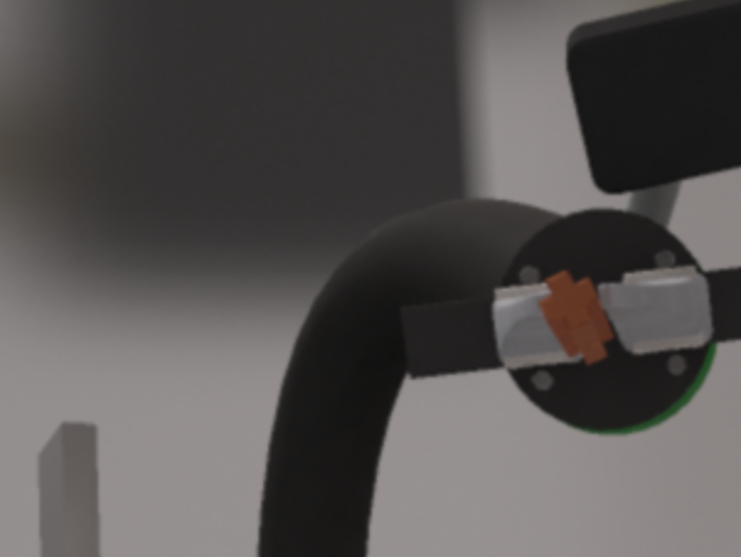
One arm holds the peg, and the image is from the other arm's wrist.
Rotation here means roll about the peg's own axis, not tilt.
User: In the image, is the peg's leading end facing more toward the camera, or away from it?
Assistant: Toward
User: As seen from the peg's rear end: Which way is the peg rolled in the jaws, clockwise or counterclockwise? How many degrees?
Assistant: 19 degrees clockwise
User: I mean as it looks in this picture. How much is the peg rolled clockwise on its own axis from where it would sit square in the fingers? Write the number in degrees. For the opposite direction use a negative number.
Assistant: -19
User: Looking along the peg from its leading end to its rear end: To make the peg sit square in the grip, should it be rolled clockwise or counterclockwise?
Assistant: Clockwise
